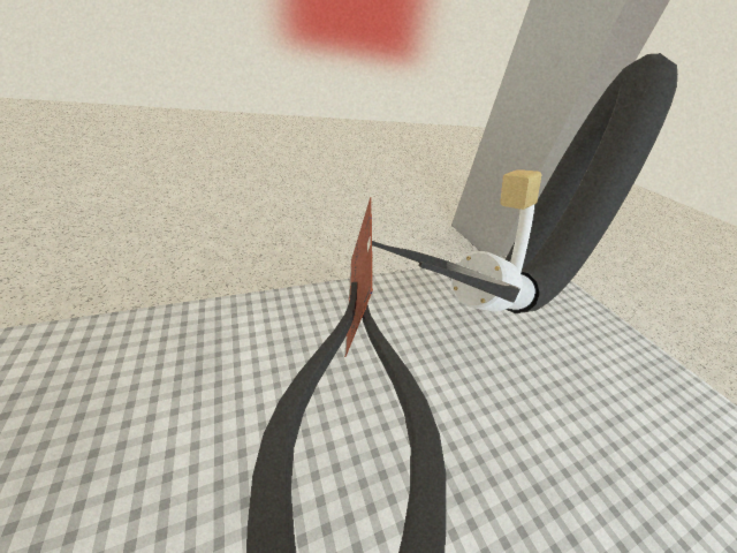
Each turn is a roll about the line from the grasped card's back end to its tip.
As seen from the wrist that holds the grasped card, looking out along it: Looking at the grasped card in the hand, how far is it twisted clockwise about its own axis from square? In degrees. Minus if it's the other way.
15
